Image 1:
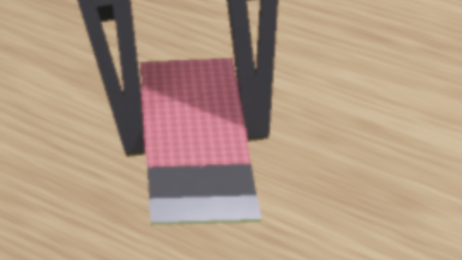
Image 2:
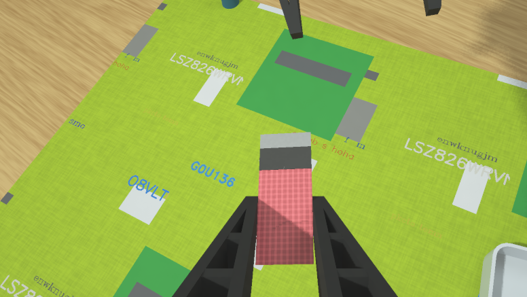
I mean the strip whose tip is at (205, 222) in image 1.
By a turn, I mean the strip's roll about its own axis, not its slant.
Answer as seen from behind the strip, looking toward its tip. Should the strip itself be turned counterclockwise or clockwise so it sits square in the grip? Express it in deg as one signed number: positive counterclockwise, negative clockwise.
-6.6
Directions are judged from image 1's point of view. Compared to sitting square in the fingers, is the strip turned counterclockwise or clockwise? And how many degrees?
6.6 degrees clockwise
